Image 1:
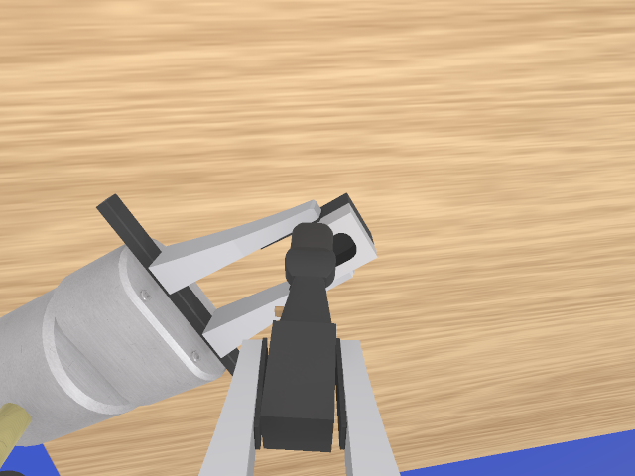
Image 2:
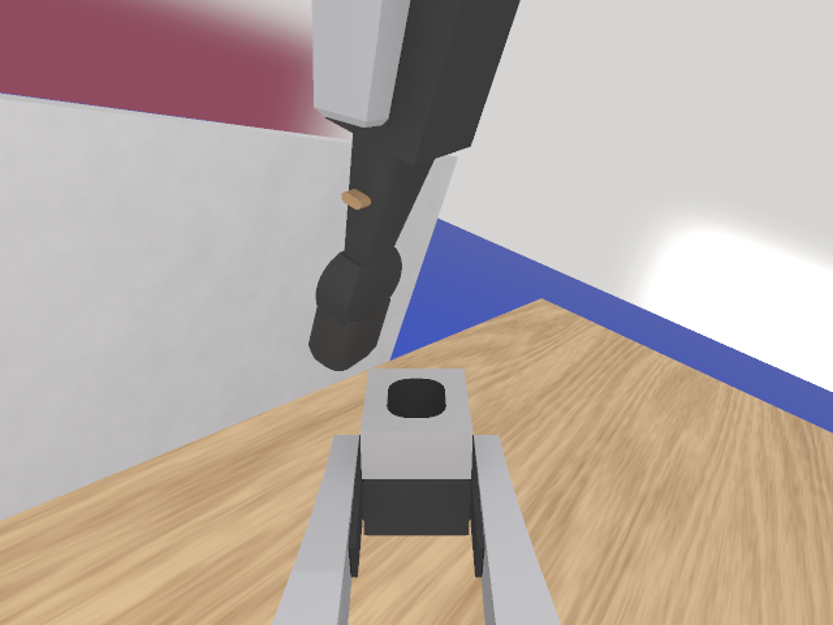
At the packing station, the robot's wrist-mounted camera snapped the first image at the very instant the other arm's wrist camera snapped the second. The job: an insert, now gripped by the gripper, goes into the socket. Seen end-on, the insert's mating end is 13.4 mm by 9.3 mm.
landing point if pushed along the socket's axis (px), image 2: [343, 399]
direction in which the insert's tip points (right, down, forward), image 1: [0.05, -0.68, 0.73]
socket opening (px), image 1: [335, 251]
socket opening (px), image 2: [416, 397]
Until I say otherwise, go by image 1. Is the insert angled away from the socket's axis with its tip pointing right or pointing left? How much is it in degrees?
right, 3.8°
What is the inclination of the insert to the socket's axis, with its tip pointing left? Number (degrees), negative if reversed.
-3.8
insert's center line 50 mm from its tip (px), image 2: [412, 89]
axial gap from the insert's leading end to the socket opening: 10 mm
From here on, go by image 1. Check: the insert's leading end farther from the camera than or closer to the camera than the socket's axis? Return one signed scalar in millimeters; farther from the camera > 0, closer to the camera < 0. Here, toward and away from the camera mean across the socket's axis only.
-12
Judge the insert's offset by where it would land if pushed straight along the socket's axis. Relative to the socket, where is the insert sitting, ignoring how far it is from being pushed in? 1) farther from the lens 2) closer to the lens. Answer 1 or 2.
2
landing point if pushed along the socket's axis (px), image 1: [313, 220]
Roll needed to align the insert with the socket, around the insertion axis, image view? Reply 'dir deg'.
ccw 32.4
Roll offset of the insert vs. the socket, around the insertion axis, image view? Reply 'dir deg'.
cw 32.4
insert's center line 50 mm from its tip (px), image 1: [302, 362]
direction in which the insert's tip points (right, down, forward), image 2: [-0.27, 0.79, 0.56]
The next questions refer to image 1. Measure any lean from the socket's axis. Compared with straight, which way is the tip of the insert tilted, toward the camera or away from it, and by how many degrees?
Toward the camera, 19.8°
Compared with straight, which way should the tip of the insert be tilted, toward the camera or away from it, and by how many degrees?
Away from the camera, 19.8°
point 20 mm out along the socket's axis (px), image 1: [337, 276]
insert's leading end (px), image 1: [313, 231]
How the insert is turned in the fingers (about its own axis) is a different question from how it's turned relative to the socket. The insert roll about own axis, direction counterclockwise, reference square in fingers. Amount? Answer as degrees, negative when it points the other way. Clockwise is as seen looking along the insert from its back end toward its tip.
0.3
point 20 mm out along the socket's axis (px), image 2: [416, 300]
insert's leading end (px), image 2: [341, 351]
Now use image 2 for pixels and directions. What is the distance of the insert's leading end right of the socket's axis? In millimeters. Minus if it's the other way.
-14
